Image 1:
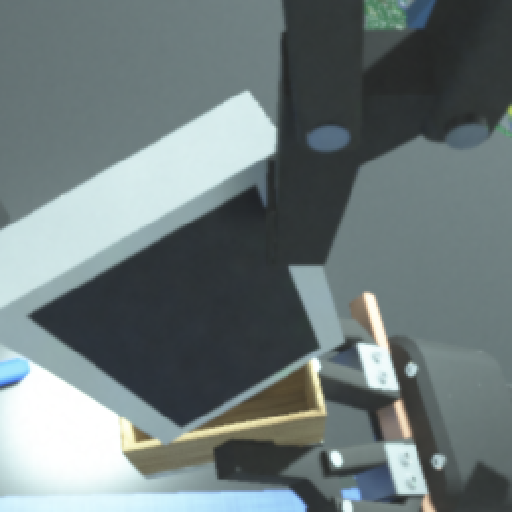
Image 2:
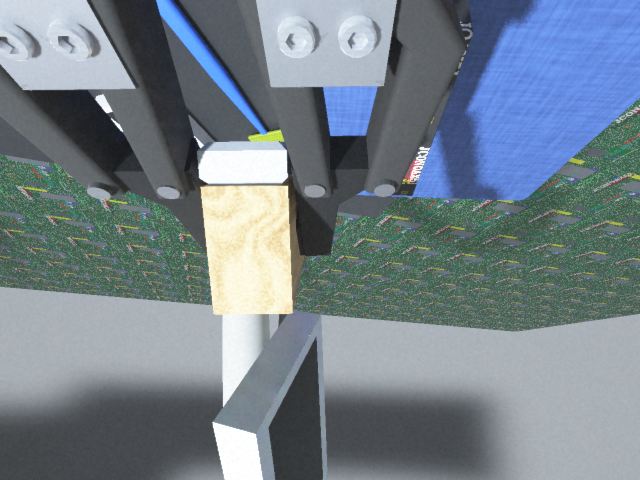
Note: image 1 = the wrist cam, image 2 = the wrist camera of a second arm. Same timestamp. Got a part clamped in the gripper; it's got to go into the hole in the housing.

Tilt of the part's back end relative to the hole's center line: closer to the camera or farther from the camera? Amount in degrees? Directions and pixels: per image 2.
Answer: farther, 9°

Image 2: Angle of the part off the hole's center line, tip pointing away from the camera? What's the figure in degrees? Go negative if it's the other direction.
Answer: -9

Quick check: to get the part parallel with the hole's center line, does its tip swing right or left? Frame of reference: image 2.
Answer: right

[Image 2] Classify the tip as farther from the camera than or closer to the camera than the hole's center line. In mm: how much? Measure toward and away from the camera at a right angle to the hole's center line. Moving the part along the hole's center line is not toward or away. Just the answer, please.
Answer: closer, 9 mm

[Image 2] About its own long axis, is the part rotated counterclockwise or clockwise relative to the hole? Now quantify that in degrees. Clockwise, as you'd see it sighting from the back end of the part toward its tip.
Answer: counterclockwise, 17°

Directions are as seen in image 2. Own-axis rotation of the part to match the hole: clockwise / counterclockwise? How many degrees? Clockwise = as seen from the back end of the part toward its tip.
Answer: clockwise, 17°

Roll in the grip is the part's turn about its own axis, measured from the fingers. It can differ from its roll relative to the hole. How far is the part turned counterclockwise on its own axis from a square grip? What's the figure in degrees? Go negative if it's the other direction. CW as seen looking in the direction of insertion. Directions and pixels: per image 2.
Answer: +27
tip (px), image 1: (244, 372)
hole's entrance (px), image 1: (218, 401)
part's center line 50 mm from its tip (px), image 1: (190, 302)
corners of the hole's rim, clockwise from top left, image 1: (123, 393), (305, 360), (316, 409), (127, 443)
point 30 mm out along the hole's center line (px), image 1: (206, 367)
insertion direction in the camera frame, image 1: [0.08, 0.49, 0.87]
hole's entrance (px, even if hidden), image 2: (271, 272)
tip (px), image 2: (276, 358)
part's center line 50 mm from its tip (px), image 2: (287, 463)
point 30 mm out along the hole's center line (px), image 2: (275, 354)
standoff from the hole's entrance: 26 mm
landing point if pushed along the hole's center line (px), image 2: (272, 283)
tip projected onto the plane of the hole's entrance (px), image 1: (250, 401)

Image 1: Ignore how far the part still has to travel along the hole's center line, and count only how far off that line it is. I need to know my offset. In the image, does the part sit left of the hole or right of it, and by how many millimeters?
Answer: Right of it, 9 mm

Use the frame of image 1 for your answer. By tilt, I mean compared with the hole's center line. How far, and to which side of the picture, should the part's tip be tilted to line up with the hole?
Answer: 9° to the left

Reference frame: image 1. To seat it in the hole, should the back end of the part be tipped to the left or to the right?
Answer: right
